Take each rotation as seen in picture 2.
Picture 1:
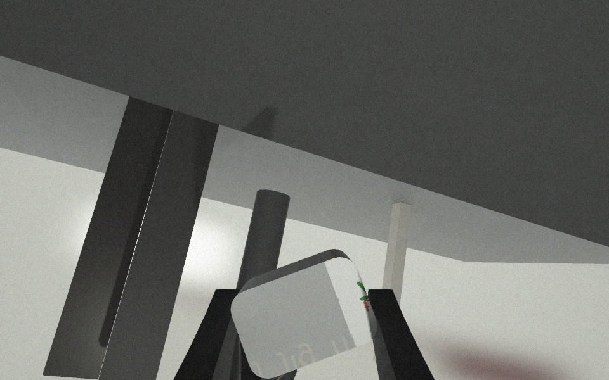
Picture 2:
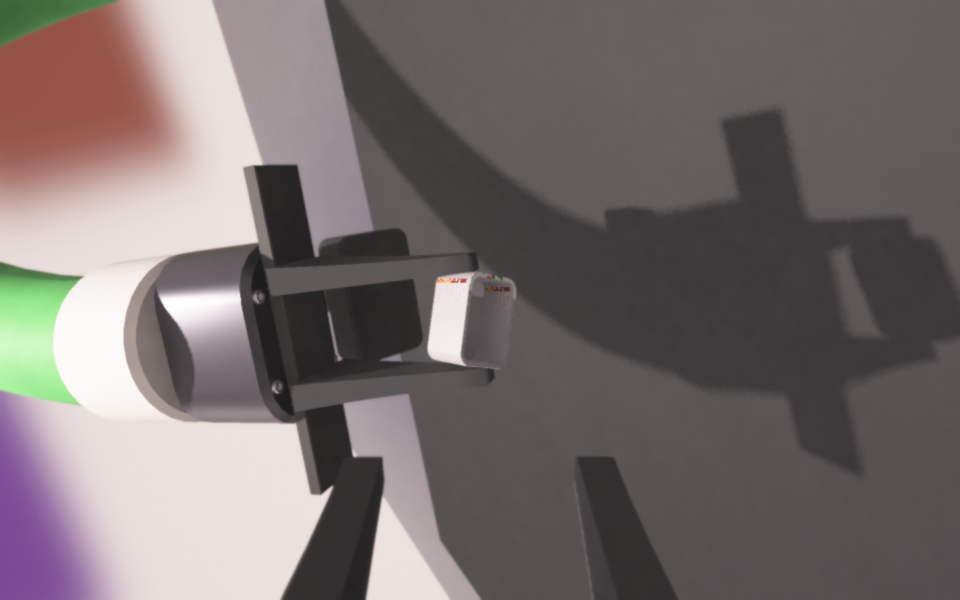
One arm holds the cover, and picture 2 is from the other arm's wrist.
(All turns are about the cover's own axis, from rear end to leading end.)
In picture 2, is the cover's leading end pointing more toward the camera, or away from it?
Toward

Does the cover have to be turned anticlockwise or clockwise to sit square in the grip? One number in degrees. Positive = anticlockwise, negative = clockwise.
20

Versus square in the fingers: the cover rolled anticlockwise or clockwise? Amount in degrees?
Clockwise, 20°
